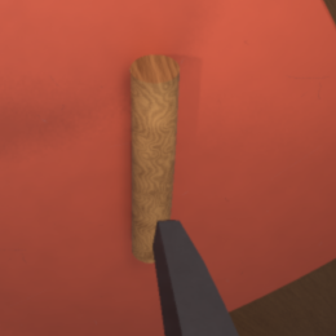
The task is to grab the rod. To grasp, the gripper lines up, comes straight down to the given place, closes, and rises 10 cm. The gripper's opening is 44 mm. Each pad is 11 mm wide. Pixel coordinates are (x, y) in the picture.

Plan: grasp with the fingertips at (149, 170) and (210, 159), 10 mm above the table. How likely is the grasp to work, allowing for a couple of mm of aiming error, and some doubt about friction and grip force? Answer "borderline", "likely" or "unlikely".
unlikely
